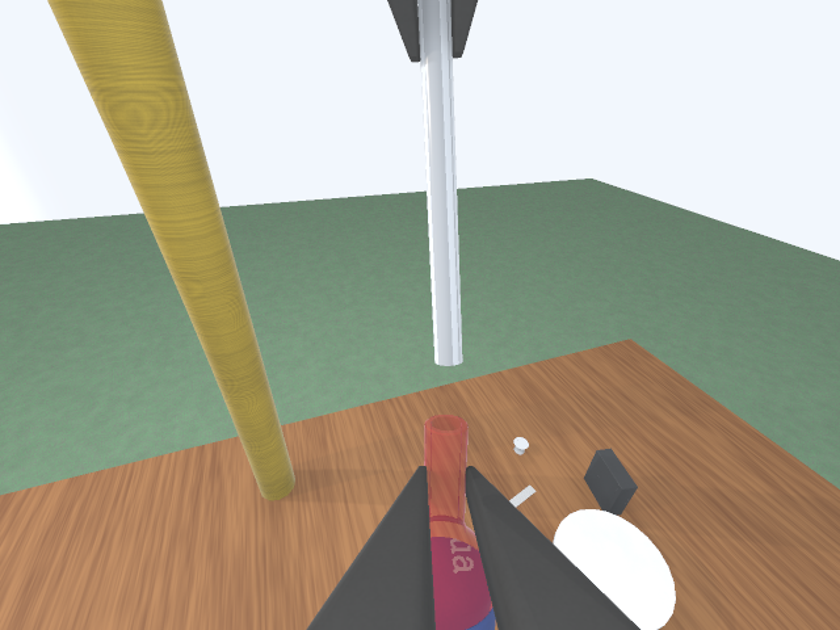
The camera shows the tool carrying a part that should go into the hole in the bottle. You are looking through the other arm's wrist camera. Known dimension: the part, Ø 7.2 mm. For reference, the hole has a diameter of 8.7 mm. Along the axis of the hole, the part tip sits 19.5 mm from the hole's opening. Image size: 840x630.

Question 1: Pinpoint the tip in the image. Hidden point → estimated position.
[448, 361]
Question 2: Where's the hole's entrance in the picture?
[446, 423]
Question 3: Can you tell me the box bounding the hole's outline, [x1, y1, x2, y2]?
[431, 416, 462, 430]
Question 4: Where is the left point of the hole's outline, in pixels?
[431, 422]
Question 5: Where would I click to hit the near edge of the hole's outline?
[446, 430]
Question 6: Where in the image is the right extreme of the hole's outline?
[461, 424]
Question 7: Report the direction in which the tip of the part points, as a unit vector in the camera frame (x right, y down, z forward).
[0.06, 0.98, 0.19]
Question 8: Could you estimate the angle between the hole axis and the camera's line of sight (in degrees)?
64°
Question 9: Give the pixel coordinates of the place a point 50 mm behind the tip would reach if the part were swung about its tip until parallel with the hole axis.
[454, 158]
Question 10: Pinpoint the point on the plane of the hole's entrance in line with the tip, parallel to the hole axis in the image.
[446, 430]
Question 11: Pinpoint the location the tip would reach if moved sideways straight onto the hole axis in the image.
[448, 357]
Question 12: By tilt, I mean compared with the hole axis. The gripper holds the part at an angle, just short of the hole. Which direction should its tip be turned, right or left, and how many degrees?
Left, 4 degrees
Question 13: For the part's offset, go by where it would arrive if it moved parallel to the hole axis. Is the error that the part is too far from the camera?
No
